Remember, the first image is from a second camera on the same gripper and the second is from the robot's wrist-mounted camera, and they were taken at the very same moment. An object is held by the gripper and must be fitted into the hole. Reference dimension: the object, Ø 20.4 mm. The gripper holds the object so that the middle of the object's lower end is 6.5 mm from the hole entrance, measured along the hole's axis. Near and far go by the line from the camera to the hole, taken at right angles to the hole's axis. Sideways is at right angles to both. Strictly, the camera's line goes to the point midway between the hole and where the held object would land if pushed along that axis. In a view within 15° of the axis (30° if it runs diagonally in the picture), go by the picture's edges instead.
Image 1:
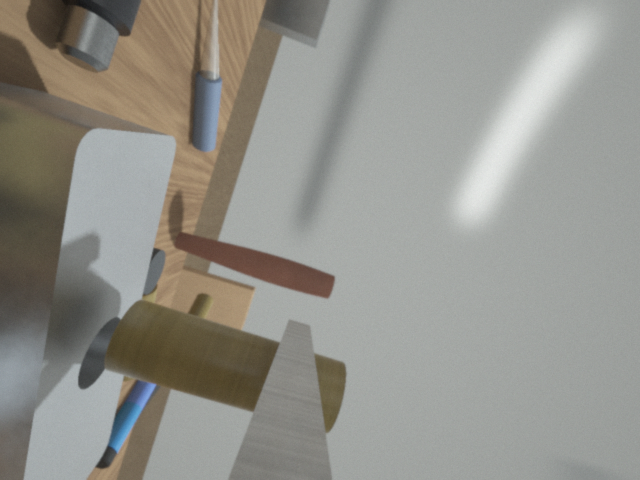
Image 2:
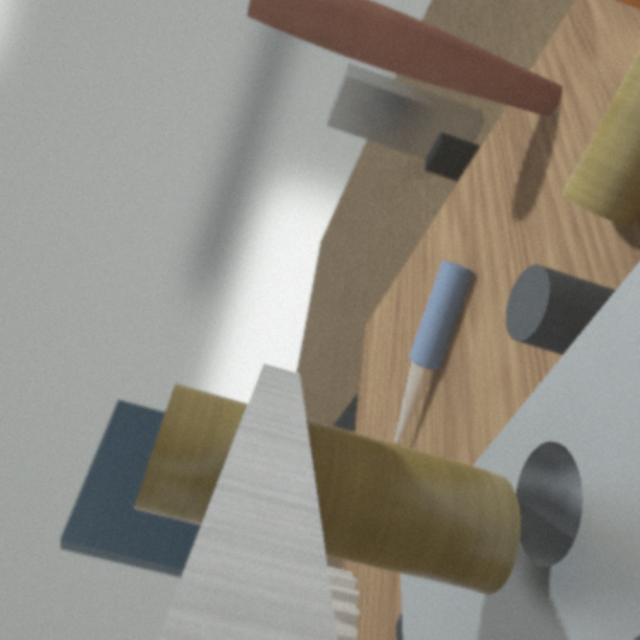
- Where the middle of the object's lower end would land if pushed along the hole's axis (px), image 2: [521, 539]
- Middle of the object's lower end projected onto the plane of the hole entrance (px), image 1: [103, 327]

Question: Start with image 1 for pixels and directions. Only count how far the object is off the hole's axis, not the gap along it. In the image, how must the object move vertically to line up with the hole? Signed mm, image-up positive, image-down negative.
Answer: -6.3 mm

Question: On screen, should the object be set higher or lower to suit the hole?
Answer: lower
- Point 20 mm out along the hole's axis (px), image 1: [169, 370]

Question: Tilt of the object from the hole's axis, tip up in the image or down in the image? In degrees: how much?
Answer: Up, 1.2°

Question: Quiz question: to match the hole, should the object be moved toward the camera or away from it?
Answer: Away from it

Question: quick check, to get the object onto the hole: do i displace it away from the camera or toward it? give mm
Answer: away from the camera, 7.5 mm
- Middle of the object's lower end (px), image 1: [126, 334]
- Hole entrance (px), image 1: [101, 352]
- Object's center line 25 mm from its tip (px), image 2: [362, 497]
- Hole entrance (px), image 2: [545, 501]
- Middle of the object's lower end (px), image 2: [489, 530]
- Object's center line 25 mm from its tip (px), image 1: [212, 359]
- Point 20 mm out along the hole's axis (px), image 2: [443, 473]
